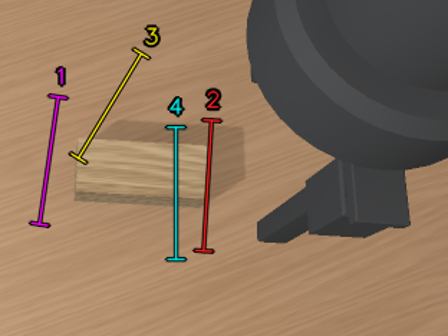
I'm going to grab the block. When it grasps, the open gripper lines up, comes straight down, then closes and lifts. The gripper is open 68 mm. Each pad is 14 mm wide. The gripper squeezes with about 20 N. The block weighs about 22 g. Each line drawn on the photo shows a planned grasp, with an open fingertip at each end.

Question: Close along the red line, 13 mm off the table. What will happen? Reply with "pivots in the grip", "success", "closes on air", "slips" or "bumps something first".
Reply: success
